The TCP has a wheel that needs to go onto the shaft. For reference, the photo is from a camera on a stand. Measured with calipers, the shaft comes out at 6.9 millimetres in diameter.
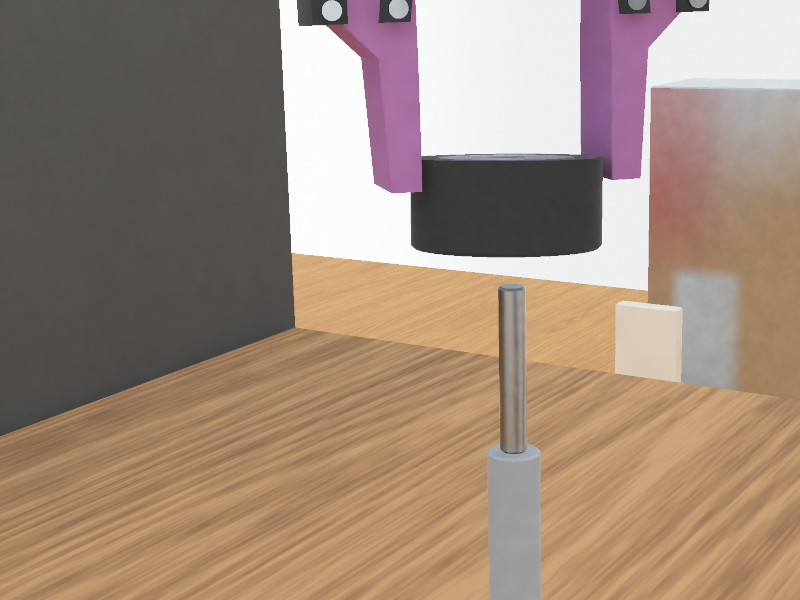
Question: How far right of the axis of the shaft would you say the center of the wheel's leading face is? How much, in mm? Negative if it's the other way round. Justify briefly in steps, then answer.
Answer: Leading end at (505, 247), shaft at (512, 286)
Gap along the axis ≈ 10.0 mm
Pushed straight on, it lands at (506, 286)
Its miss has a component of 5.8 px left
Scale that way ≈ 4.08 px/mm
Offset = 5.8 / 4.08 = 1.4 mm
Answer: -1.4
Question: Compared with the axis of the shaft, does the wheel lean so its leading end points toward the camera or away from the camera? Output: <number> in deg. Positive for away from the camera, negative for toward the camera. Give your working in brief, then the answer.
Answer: Leading end at (505, 247)
20 mm back along its center line: (506, 164)
If it were straight, that would be at (504, 165)
The difference has a component of 1.0 px away from the camera
At about 0.56 px/mm, that's 1.0 / 0.56 = 1.8 mm
Its top leans asin(1.8 / 20) = 5° that way, so its leading end points toward the camera
Answer: -5
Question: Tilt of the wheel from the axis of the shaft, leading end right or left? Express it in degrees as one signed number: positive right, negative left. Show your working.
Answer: Leading end at (505, 247)
20 mm back along its center line: (506, 164)
If it were straight, that would be at (504, 165)
The difference has a component of 1.2 px right
At about 4.16 px/mm, that's 1.2 / 4.16 = 0.3 mm
Its top leans asin(0.3 / 20) = 1° that way, so its leading end points left
Answer: -1
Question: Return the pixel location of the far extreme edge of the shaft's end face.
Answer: (512, 283)
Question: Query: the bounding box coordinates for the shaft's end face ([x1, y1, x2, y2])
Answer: [500, 283, 523, 288]
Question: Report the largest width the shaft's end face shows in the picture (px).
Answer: 23 px
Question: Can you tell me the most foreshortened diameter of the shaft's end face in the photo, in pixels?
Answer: 5 px
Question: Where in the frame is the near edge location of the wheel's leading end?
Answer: (505, 257)
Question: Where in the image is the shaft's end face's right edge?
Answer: (523, 285)
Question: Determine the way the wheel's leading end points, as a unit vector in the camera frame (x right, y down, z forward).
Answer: [0.01, 0.99, 0.14]
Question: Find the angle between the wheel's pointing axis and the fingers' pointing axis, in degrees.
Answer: 4°
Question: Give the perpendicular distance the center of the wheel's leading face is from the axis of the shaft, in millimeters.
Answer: 1.7 mm
